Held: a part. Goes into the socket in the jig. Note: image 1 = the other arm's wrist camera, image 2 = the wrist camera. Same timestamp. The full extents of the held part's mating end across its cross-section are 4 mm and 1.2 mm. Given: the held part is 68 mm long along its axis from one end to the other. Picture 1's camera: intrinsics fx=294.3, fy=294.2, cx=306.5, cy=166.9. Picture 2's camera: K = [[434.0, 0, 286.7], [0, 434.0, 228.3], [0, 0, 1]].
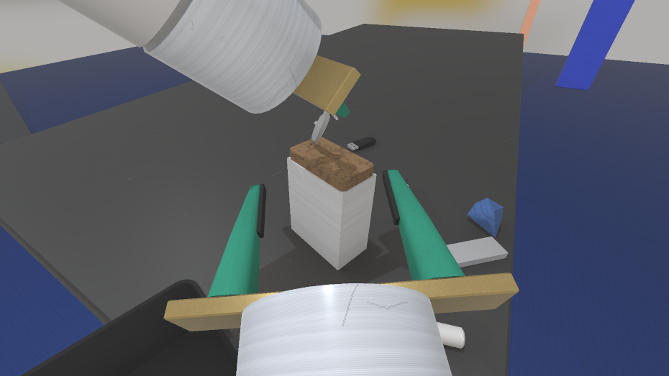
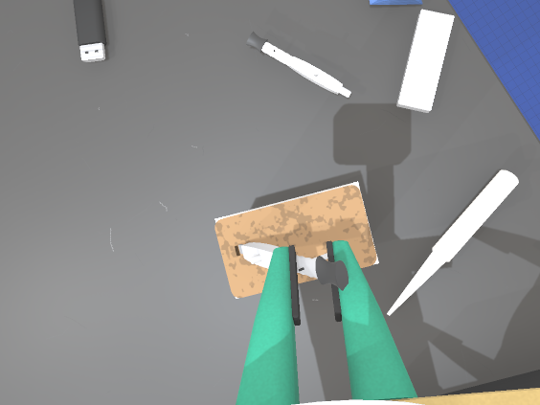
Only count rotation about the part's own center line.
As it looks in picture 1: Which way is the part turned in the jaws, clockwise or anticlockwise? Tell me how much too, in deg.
Anticlockwise, 6°
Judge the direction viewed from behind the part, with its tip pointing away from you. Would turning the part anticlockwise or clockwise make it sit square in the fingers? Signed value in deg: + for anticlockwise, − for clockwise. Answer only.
-6
